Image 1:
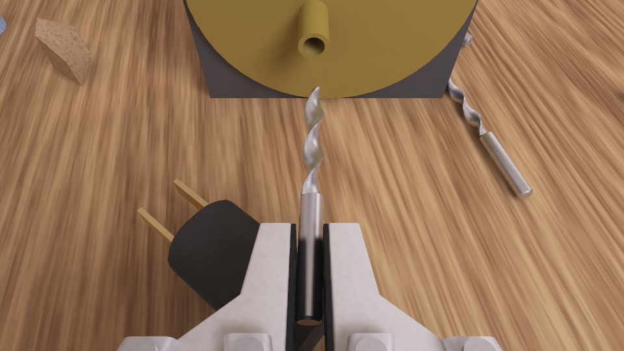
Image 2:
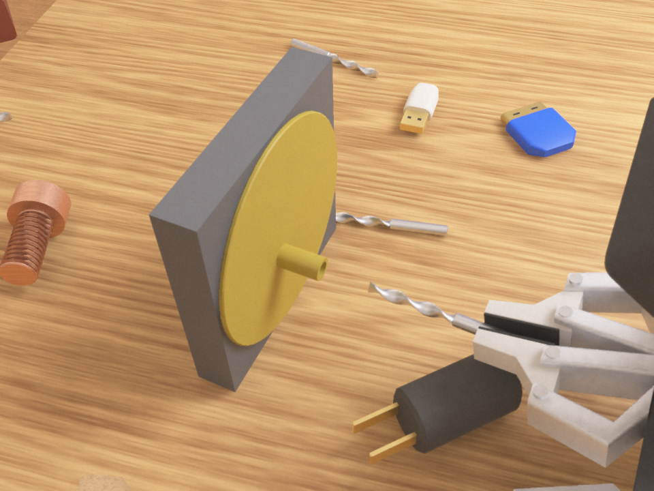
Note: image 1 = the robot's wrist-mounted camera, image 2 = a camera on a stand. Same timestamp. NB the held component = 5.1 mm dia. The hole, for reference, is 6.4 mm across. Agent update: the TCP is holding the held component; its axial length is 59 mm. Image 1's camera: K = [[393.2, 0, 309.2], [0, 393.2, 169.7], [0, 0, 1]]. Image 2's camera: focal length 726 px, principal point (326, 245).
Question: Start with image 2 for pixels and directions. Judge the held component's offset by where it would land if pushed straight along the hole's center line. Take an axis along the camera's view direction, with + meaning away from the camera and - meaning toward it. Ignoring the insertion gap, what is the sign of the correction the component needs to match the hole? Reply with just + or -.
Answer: -
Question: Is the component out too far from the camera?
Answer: Yes
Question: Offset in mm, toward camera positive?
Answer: -0.6 mm
